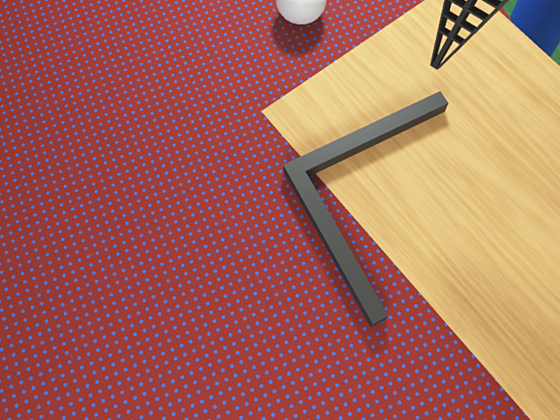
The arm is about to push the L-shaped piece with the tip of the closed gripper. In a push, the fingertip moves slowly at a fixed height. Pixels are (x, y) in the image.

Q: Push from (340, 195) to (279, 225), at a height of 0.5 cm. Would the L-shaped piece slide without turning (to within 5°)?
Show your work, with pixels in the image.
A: In the image, it goes mostly left.
The center of mass is at (353, 186).
The push's line passes through the center of mass.
Pushing left, through the center of mass, slides it with almost no turn.
Answer: Yes
